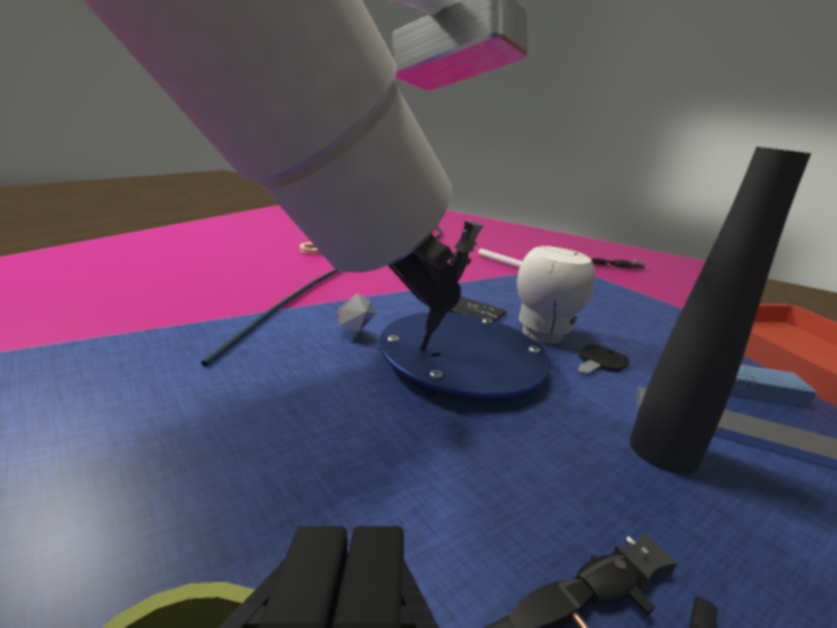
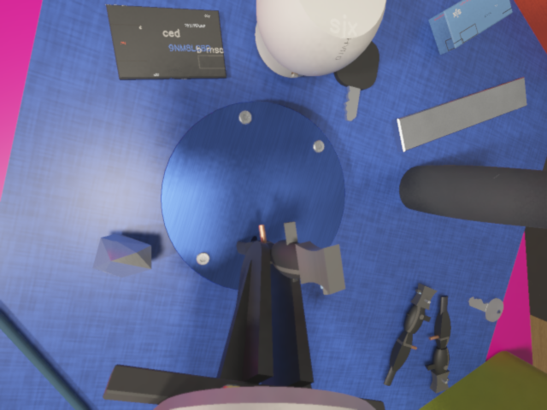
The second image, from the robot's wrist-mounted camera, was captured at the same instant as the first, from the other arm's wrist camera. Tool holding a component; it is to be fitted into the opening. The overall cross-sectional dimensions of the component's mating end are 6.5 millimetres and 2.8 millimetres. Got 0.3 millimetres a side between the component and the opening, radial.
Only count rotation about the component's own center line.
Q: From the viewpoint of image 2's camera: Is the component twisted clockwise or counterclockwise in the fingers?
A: counterclockwise
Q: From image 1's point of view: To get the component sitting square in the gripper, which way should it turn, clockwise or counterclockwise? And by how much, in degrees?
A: clockwise, 28°
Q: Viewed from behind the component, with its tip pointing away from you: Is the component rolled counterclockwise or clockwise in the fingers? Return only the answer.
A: counterclockwise
